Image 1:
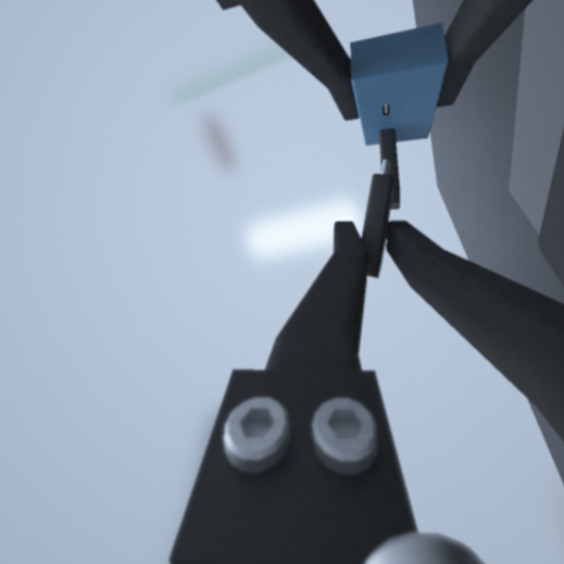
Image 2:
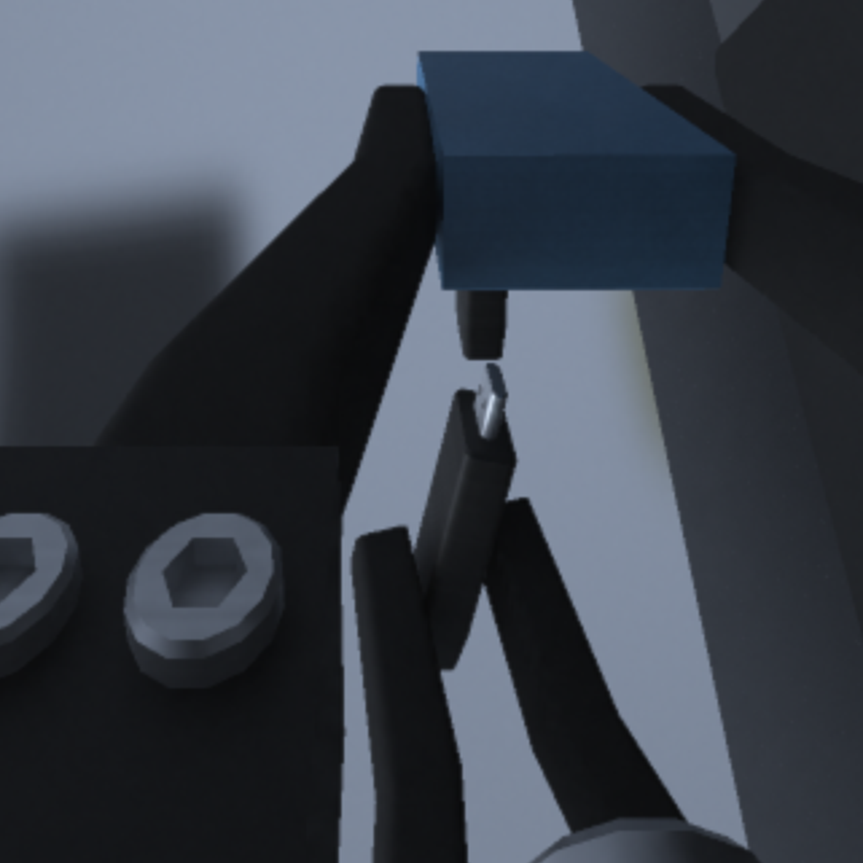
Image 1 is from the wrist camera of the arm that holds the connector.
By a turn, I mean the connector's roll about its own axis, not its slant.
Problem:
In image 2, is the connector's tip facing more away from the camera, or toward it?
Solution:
Toward
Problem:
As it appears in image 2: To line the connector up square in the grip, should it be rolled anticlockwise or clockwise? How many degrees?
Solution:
Anticlockwise, 15°
